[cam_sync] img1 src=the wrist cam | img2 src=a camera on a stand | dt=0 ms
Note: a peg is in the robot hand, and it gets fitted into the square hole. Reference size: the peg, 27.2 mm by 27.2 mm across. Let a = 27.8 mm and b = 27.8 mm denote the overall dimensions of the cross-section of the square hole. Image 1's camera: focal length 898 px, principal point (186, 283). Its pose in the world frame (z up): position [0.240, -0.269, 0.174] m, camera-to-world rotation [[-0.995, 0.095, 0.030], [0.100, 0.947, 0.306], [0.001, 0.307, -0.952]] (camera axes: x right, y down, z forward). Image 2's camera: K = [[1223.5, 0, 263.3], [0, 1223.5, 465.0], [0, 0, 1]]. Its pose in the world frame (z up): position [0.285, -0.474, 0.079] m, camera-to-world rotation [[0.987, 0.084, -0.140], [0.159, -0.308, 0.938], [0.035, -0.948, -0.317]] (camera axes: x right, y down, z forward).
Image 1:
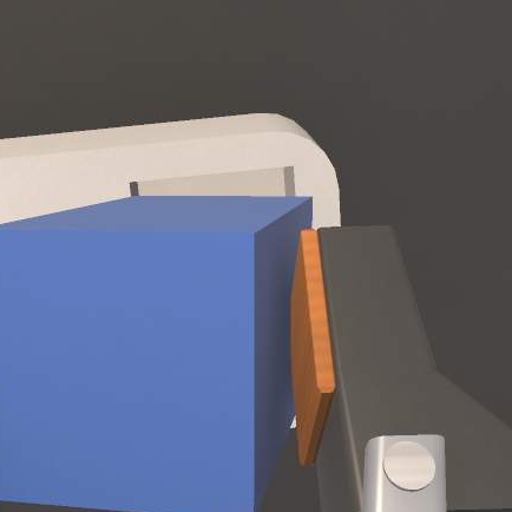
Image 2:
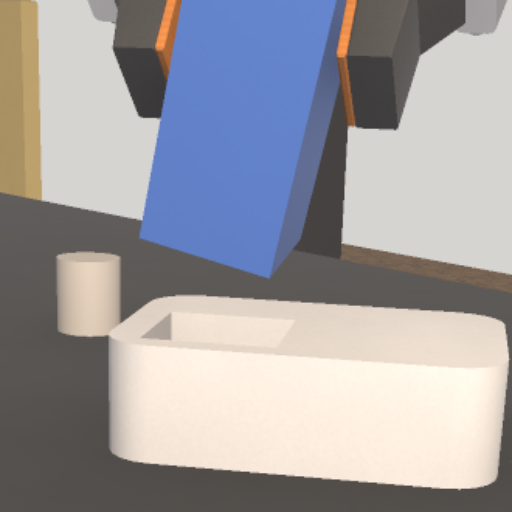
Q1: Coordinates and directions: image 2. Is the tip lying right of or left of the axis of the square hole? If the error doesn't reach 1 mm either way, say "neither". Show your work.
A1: Tip at (223, 238), square hole at (221, 328)
Gap along the axis ≈ 18.9 mm
Pushed straight in, it lands at (220, 329)
Its miss has a component of 0.2 px left
Scale that way ≈ 4.77 px/mm
Offset = 0.2 / 4.77 = 0.0 mm
Answer: neither
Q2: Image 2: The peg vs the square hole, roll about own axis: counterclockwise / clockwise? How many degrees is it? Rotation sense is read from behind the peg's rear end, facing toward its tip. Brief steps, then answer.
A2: Across its tip, its midline runs from (161, 219) to (285, 257)
Matched to the square hole, that would run from (159, 220) to (286, 256)
So it's rolled about 4° clockwise
Answer: 4 degrees clockwise
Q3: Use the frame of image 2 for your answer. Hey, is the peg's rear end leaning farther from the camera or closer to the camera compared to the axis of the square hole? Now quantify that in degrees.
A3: 12 degrees closer
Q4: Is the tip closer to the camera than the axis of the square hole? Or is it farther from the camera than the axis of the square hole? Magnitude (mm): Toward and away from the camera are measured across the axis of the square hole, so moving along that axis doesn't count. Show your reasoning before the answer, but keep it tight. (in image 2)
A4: Image 2: tip at (223, 238), square hole at (221, 328)
Image 1: tip at (222, 284), square hole at (218, 253)
Let g be the gap along the axis, d the offset away from image 2's camera, and s the offset to the right in image 2
s ≈ 0.0 mm
In image 2 it looks 18.4 mm out along the axis: 0.98 g + 0.21 d = 18.4
In image 1 it looks 4.9 mm out along the axis: 0.28 g + 0.95 d + 0.15 s = 4.9
Solving: g = 18.9 mm, d = -0.4 mm
Answer: 0.4 mm closer
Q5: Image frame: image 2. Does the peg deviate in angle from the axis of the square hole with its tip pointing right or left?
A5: left
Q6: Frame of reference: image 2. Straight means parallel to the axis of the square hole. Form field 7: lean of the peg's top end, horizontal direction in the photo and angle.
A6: Right, 10°
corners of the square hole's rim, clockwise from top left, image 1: (129, 182), (293, 165), (303, 320), (147, 335)
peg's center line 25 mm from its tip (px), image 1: (184, 315)
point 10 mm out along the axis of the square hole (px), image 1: (220, 269)
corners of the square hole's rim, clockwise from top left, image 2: (139, 338), (171, 311), (295, 320), (276, 347)
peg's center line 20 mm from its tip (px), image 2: (243, 143)
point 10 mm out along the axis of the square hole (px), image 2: (222, 281)
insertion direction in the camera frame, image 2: [-0.04, 0.95, 0.32]
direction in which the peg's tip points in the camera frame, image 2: [-0.22, 0.84, 0.50]
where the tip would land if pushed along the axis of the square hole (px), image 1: (218, 251)
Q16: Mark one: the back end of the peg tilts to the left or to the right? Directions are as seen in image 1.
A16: left
